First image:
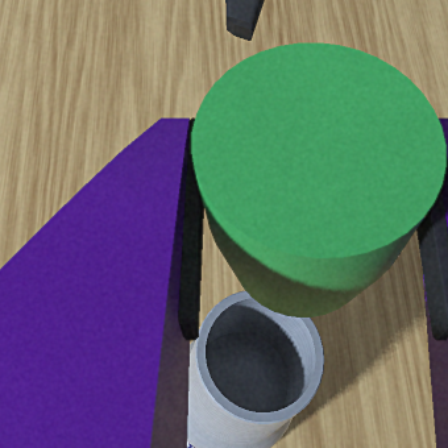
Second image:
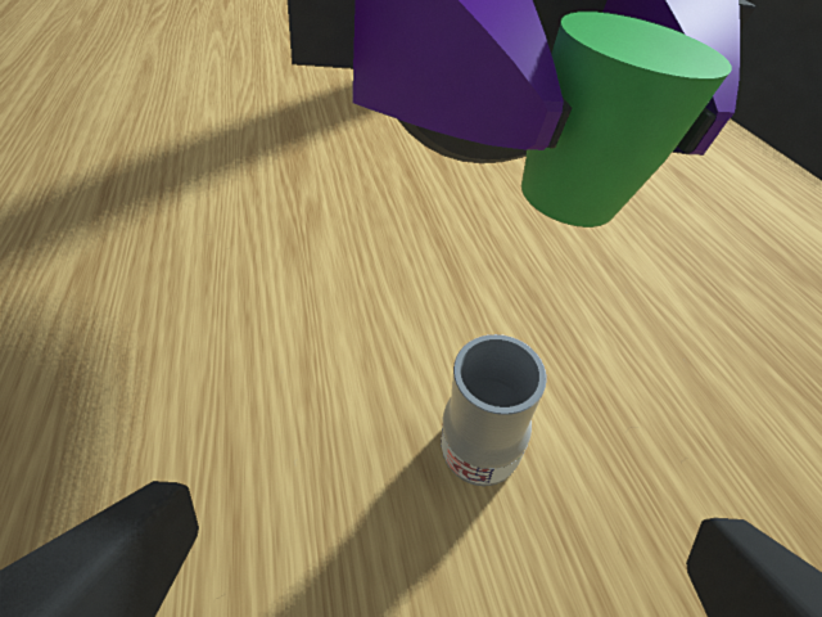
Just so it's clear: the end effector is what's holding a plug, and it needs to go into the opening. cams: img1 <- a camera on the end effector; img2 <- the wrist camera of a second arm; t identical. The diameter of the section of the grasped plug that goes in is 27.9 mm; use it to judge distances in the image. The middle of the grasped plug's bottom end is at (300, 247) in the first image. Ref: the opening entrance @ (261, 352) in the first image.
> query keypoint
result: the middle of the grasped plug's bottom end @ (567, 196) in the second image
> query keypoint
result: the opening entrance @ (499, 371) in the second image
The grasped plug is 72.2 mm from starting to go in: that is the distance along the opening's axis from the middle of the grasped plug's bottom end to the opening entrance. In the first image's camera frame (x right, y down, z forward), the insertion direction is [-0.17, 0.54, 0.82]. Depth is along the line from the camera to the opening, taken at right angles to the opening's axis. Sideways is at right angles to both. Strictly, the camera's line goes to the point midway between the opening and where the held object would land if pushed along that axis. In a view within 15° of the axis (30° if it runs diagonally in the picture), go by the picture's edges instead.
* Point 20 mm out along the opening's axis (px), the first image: (277, 329)
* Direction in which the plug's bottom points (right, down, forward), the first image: [0.00, 0.55, 0.84]
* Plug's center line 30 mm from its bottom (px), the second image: (638, 53)
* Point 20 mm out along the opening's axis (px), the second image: (507, 339)
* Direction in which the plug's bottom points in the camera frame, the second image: [-0.14, 0.63, 0.76]
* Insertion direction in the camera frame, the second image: [0.03, 0.61, 0.79]
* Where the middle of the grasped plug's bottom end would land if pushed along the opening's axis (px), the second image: (516, 361)
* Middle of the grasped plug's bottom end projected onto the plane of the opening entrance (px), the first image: (231, 362)
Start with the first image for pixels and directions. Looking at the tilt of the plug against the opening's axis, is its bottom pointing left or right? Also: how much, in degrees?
Right, 10°
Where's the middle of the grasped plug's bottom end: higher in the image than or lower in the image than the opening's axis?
Lower
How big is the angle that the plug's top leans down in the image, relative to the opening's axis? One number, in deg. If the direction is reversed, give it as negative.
0
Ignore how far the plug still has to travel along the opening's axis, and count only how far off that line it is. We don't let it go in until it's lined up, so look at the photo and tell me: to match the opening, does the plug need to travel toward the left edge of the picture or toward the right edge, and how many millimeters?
Toward the right edge, 7.5 mm
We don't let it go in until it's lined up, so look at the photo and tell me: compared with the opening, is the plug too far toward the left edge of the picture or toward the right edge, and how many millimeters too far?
Toward the left edge, 7.5 mm
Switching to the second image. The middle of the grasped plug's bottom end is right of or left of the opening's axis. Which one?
Right
